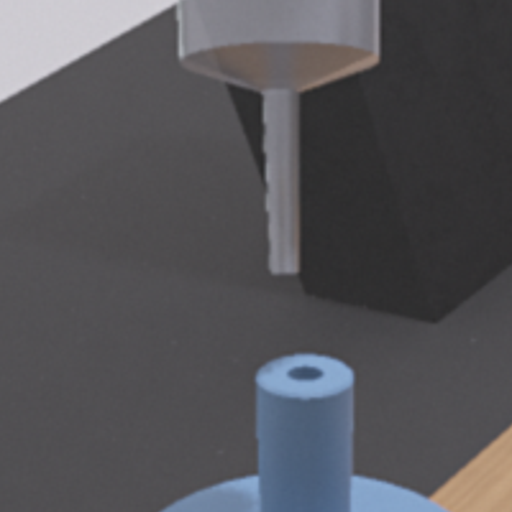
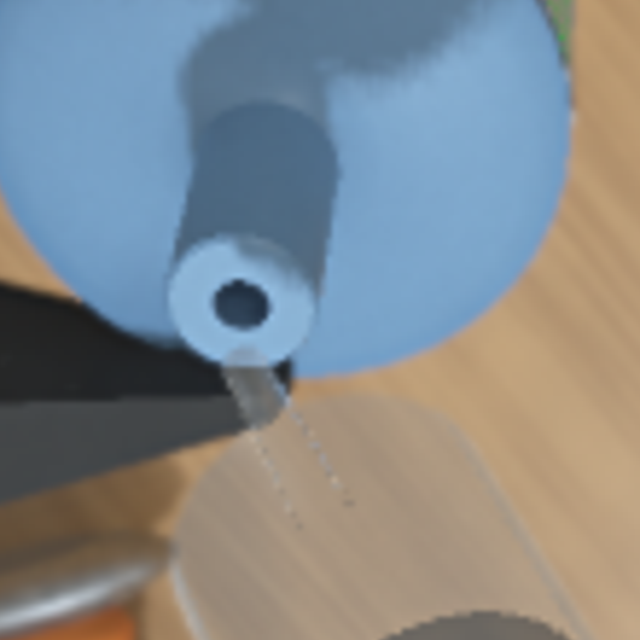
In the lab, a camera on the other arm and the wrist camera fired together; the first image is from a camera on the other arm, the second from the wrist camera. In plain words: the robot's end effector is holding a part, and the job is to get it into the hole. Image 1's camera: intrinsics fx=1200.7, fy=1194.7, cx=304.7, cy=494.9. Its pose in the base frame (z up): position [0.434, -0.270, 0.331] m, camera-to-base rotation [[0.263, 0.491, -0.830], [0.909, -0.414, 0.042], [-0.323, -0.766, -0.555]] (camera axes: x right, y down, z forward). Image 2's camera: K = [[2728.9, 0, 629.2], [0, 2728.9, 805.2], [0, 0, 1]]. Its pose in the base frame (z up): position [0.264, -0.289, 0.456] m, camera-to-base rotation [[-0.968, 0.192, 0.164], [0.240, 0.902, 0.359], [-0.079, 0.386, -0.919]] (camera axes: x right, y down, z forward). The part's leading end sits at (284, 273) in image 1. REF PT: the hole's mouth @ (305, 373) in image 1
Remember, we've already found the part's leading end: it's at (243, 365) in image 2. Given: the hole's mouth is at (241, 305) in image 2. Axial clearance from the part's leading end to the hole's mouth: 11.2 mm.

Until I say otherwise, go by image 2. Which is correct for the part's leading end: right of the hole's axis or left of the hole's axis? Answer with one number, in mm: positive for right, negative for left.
0.9
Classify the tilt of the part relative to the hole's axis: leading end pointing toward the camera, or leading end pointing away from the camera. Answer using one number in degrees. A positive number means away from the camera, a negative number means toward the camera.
6
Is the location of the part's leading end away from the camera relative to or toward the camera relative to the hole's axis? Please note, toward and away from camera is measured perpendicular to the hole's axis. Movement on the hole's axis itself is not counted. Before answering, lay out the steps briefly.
Image 2: leading end at (243, 365), hole at (241, 305)
Image 1: leading end at (284, 273), hole at (305, 373)
Let g be the gap along the axis, d the offset away from image 2's camera, and s the offset to the right in image 2
s ≈ 0.9 mm
In image 2 it looks 3.9 mm out along the axis: 0.53 g + 0.85 d = 3.9
In image 1 it looks 10.8 mm out along the axis: 0.91 g - 0.1 d + 0.41 s = 10.8
Solving: g = 11.2 mm, d = -2.4 mm
Final answer: toward
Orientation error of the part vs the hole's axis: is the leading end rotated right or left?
left
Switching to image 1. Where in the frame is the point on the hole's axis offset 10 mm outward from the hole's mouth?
(305, 289)
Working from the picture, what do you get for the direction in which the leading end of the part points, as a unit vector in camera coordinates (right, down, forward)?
[0.02, 0.99, 0.17]
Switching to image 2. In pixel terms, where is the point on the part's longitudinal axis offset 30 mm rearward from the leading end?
(376, 615)
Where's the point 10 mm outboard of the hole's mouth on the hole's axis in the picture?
(226, 383)
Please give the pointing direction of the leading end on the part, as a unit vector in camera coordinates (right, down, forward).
[-0.36, -0.61, 0.71]
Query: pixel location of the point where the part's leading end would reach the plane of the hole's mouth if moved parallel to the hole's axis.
(259, 277)
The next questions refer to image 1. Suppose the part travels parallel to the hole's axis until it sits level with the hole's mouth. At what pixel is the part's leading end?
(285, 368)
